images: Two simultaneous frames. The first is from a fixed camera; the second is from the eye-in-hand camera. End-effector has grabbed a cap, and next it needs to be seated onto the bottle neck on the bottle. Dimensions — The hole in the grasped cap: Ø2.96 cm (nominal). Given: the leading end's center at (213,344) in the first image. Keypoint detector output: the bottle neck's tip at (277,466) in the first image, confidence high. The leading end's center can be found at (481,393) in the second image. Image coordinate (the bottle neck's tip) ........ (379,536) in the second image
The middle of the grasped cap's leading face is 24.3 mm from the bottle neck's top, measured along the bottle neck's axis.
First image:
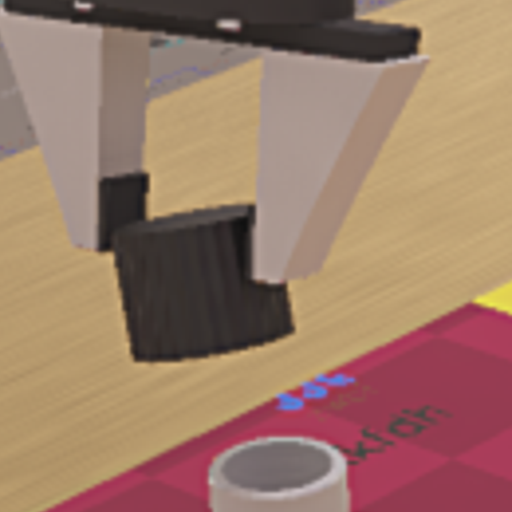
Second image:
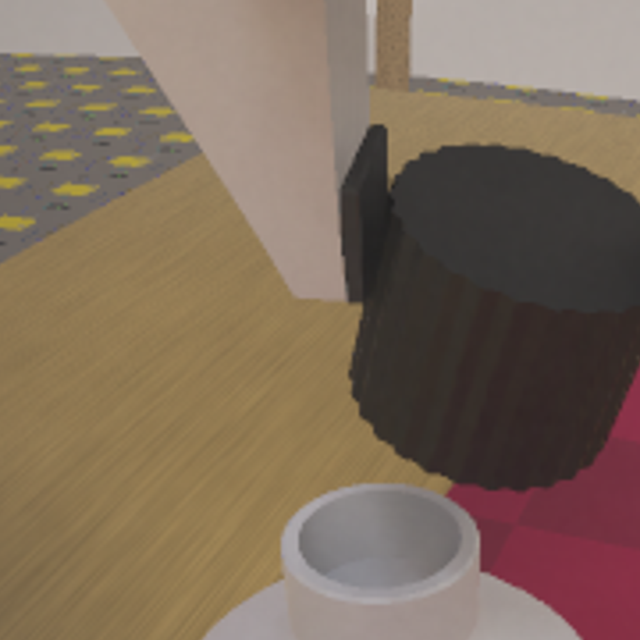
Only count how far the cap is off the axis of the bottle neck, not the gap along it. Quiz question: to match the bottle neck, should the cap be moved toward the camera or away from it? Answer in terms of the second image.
Away from it
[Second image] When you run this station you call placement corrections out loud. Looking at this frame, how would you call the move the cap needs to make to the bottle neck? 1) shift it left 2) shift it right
1
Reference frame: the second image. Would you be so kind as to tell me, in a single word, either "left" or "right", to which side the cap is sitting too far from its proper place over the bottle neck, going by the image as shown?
right
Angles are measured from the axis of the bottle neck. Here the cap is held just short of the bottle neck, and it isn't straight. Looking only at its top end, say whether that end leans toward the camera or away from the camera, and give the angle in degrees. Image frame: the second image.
Toward the camera, 12°
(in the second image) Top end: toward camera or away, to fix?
away
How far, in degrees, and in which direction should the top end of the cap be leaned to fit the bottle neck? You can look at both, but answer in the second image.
12° to the left
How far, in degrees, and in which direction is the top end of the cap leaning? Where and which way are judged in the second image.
12° to the right
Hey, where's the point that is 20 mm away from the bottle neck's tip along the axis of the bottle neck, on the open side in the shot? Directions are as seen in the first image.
(270,377)
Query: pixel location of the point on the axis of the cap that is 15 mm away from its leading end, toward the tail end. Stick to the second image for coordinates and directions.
(511,299)
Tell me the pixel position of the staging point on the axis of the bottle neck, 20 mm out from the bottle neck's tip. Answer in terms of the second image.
(374,411)
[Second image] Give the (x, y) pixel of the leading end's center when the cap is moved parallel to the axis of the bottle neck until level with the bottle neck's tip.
(477,548)
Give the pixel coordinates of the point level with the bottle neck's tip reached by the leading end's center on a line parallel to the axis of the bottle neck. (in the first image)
(222,451)
